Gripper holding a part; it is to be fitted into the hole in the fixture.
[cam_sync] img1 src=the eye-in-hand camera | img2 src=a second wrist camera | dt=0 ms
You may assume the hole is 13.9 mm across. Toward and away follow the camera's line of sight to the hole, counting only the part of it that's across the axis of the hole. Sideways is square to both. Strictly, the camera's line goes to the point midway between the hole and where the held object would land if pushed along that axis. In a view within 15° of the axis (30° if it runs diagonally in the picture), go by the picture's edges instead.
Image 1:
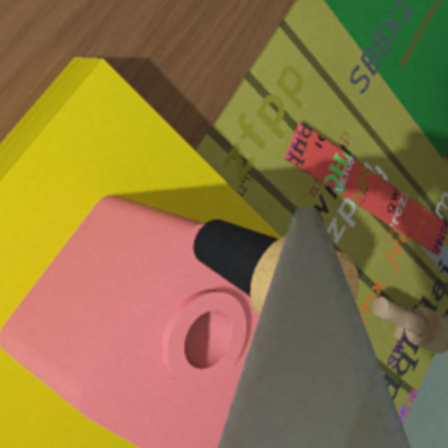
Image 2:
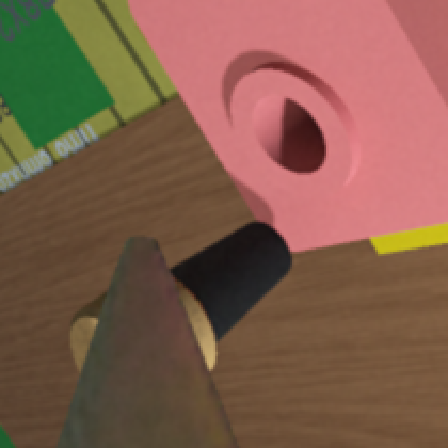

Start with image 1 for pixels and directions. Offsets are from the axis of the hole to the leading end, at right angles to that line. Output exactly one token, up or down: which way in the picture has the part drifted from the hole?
up
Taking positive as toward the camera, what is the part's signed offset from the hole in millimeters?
+13 mm
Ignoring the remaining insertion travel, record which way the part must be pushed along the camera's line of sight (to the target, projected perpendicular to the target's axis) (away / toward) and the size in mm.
Away, 13 mm
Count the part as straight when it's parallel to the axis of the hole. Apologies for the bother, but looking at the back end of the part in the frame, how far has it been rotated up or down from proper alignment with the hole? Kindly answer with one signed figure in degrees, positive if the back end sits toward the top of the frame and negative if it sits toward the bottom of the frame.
-4.6°
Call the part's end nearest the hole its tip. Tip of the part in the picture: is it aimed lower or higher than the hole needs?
higher
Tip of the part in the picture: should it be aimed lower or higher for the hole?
lower
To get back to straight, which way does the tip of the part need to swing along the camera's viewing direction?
Away from the camera
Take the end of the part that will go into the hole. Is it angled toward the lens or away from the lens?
Toward the lens
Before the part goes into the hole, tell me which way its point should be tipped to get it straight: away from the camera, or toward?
Away
